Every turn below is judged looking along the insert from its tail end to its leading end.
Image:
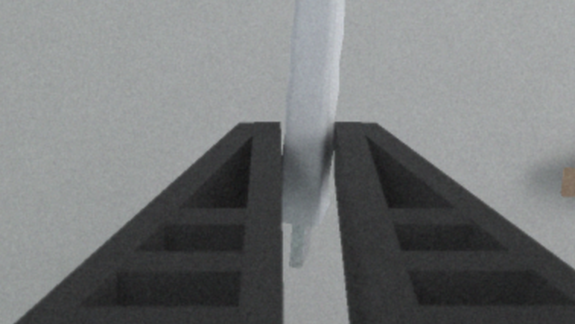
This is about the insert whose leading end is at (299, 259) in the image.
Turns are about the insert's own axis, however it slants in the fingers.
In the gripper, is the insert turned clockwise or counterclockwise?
clockwise
